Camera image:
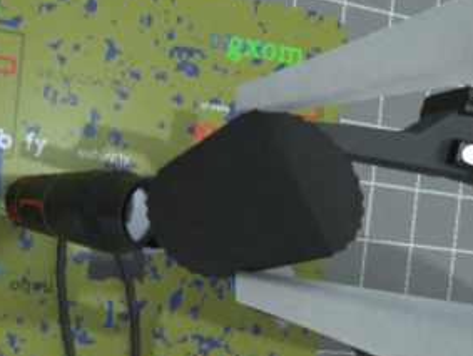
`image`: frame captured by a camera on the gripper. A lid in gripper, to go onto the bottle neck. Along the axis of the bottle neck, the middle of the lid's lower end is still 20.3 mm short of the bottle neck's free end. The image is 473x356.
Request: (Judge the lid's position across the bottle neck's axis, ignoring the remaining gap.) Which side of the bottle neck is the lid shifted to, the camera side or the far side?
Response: The camera side, 1.2 mm.
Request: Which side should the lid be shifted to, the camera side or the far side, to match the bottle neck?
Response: The far side, 1.2 mm.
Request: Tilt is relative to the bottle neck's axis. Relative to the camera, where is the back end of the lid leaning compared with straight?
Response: Toward the camera
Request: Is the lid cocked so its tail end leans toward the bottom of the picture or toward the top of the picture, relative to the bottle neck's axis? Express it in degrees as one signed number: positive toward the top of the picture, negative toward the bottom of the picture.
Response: 20
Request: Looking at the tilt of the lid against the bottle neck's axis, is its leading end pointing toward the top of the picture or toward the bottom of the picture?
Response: Down
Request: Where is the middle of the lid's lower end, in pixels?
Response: (204, 215)
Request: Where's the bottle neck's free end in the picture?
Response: (156, 216)
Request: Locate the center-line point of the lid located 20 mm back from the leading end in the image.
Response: (271, 187)
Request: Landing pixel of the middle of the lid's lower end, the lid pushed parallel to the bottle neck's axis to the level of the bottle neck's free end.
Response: (152, 210)
